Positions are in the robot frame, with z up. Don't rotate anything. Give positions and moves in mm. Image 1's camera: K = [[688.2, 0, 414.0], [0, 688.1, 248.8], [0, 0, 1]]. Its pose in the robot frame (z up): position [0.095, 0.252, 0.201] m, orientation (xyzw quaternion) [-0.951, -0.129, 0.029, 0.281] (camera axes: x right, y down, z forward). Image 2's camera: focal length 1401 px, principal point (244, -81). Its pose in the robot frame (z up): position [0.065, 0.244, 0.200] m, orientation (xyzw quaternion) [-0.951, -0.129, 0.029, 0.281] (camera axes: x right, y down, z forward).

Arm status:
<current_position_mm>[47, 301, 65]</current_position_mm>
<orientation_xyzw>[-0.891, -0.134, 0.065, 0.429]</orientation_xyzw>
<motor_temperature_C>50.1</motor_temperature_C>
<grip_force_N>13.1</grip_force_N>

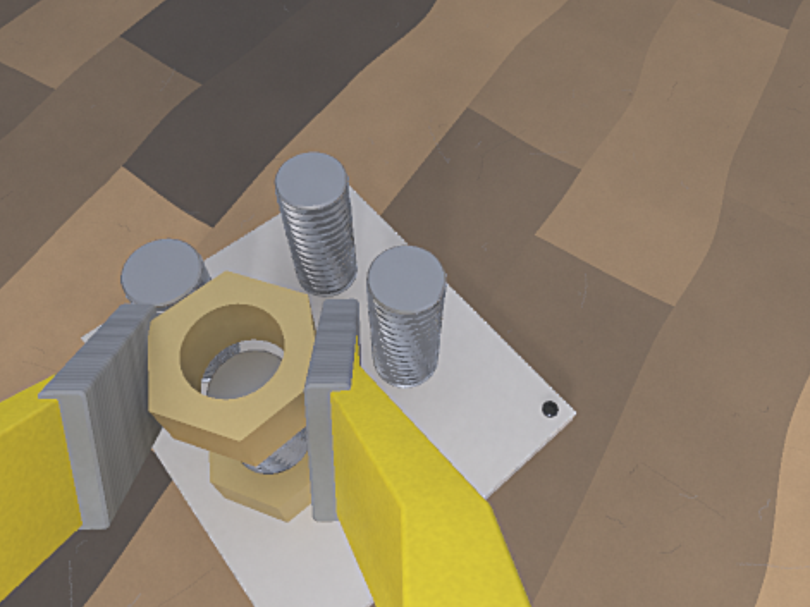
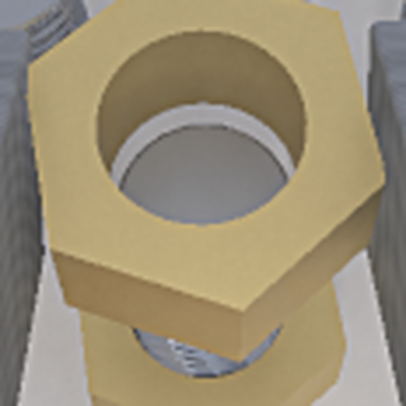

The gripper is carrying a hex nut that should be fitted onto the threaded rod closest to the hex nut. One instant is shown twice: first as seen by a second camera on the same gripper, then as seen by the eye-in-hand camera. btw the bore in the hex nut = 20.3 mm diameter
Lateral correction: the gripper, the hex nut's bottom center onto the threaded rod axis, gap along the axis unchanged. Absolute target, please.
[47, 300, 65]
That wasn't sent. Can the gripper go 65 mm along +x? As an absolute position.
[112, 301, 65]
